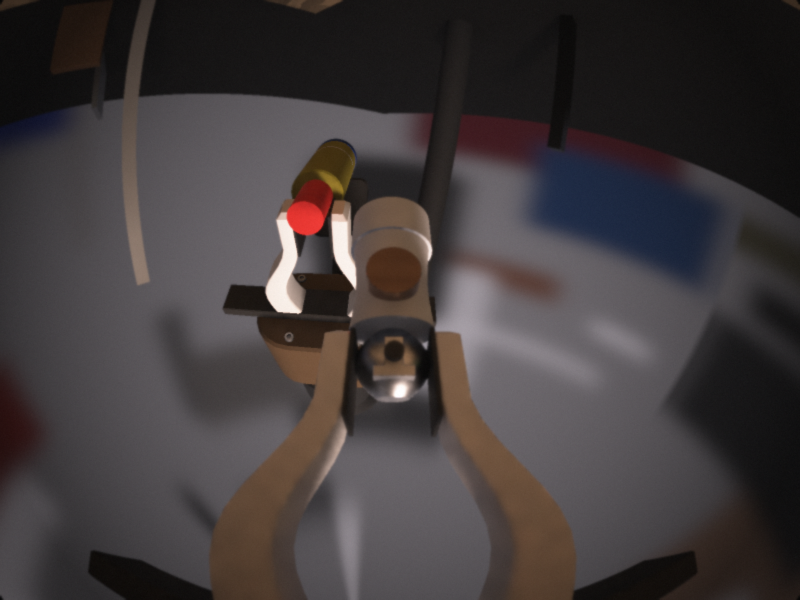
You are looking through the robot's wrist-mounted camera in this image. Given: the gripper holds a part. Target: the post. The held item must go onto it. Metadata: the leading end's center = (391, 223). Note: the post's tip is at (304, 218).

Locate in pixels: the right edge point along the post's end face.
(323, 223)
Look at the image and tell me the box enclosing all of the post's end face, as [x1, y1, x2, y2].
[286, 201, 323, 234]
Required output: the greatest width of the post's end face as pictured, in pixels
38 px
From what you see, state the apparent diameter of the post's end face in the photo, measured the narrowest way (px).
32 px
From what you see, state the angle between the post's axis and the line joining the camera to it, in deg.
33 degrees
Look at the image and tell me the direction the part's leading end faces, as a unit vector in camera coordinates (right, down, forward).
[-0.02, -0.88, 0.48]
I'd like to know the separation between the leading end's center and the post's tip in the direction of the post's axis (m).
0.0077 m
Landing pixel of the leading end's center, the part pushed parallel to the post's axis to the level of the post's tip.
(391, 211)
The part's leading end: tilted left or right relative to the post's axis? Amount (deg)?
Left, 6 degrees
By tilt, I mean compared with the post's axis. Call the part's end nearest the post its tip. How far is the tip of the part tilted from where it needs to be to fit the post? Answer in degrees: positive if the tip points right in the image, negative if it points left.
-6°
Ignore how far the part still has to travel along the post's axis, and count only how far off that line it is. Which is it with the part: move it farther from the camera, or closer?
Move it farther from the camera, 10.5 mm.
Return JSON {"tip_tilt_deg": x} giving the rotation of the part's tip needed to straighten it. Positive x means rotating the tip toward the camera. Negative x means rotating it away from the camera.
{"tip_tilt_deg": -16}
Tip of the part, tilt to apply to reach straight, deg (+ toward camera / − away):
-16°
